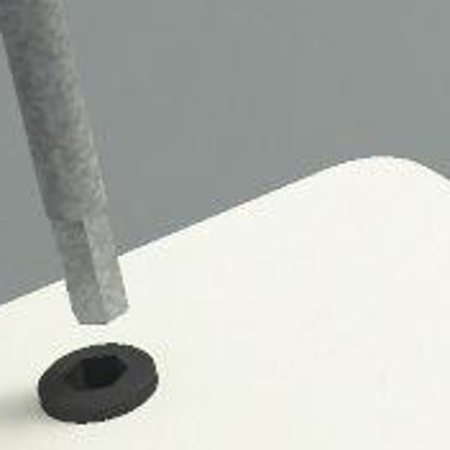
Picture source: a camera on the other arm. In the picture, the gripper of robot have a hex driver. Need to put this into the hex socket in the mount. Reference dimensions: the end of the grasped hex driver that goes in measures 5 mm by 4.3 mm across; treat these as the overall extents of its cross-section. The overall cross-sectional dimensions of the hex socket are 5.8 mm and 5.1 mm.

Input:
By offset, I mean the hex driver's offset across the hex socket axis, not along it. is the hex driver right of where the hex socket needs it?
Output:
yes

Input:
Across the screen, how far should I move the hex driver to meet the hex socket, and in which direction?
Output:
1.6 mm to the left

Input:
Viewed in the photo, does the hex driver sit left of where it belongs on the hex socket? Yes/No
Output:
No

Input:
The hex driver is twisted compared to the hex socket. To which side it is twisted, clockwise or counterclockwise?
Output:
Clockwise

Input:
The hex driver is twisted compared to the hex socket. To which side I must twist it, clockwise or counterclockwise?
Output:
Counterclockwise
